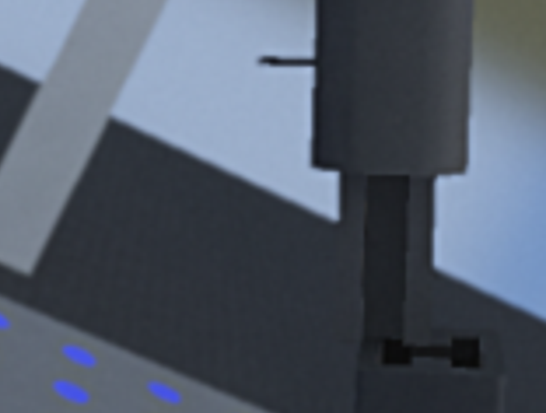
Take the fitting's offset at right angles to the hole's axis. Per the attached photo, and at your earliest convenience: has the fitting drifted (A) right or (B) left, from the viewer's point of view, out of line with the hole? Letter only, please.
B
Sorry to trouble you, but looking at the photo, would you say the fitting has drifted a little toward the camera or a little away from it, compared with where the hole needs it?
away
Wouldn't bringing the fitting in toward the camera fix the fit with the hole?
Yes
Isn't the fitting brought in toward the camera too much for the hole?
No
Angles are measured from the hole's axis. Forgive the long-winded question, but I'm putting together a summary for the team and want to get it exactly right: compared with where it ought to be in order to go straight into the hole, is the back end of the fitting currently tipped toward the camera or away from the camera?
Away
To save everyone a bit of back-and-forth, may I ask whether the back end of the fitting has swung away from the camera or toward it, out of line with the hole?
Away
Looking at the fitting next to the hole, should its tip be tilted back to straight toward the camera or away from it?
Its tip should be tilted back away from the camera.
